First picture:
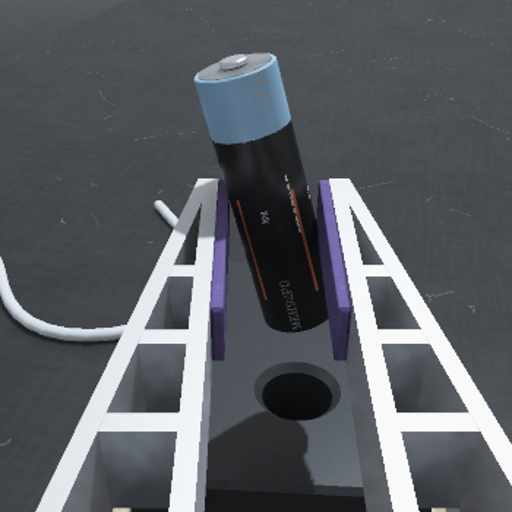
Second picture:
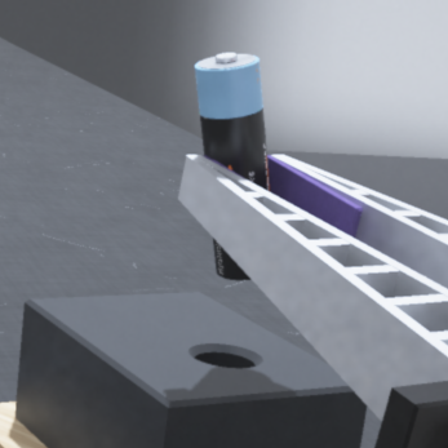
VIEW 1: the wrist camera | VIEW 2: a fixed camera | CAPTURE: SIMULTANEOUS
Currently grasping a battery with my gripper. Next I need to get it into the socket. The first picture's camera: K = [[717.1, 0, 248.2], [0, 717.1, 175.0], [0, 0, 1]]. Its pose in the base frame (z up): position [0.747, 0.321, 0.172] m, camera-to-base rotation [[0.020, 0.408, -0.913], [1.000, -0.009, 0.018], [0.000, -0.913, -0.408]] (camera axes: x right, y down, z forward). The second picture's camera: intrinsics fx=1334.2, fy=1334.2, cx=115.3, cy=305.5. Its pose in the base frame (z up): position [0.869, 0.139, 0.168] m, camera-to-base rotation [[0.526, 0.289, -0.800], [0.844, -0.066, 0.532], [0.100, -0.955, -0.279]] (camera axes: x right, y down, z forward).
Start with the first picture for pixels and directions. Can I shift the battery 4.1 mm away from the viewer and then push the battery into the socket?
Not yet. Swing the battery's tail end 14° to the right, pivoting on its leading end. Then make that move, and push it straight in.
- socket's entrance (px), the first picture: (297, 389)
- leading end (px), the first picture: (300, 311)
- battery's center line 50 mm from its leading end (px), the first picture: (234, 66)
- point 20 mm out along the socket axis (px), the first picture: (299, 310)
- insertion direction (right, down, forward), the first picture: [0.00, 0.91, 0.41]
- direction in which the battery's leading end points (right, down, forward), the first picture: [0.25, 0.89, 0.38]
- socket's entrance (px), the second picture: (225, 355)
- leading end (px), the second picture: (246, 270)
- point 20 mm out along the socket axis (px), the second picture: (235, 276)
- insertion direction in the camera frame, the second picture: [-0.10, 0.96, 0.28]
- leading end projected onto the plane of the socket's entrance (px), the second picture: (234, 361)
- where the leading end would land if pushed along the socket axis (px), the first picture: (297, 403)
